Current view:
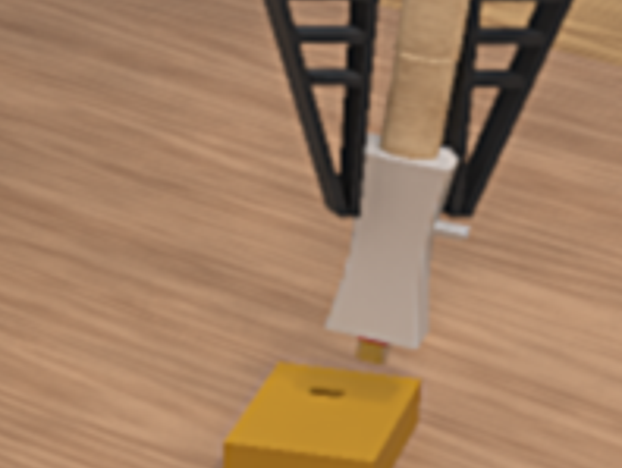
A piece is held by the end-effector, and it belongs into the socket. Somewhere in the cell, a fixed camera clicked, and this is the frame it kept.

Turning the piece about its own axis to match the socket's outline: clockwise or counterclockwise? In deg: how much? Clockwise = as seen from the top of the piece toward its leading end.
Can't tell exactly from this view: probably between 12° clockwise and 32° counterclockwise. A closer look or another angle would help.

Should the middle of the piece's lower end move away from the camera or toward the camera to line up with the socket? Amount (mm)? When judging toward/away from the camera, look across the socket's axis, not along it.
away, 3 mm

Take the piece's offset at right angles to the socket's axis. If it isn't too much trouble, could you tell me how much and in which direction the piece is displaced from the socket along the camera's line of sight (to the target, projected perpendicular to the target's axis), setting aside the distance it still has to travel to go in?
3 mm toward the camera

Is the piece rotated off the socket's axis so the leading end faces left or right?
left

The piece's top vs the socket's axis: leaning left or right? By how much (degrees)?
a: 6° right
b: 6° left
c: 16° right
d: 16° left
a

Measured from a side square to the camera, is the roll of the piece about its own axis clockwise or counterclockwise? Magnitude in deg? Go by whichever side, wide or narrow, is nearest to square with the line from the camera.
Can't tell exactly from this view: somewhere between 24° clockwise and 20° counterclockwise. I'd look again from closer, or from another side.

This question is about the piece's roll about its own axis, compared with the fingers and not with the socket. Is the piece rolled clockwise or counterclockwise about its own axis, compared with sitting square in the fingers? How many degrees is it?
Hard to tell from this view: somewhere between 59° clockwise and 15° clockwise. I'd look again from closer, or from another side.

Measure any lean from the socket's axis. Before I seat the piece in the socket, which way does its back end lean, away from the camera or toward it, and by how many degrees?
Toward the camera, by 3 degrees.

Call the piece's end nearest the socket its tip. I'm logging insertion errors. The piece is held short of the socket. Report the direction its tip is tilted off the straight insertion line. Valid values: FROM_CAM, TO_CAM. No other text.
FROM_CAM

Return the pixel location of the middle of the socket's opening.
(326, 391)

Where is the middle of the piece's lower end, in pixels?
(371, 359)

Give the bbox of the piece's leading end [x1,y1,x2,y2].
[355, 353, 387, 364]

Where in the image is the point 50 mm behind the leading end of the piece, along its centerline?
(424, 64)

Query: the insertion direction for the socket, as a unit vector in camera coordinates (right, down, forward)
[0.04, 0.91, 0.40]

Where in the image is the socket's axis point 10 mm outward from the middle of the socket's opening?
(329, 334)

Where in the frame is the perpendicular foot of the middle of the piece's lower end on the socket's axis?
(328, 351)

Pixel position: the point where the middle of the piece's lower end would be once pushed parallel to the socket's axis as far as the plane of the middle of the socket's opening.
(368, 399)

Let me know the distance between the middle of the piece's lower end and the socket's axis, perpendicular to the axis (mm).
7 mm
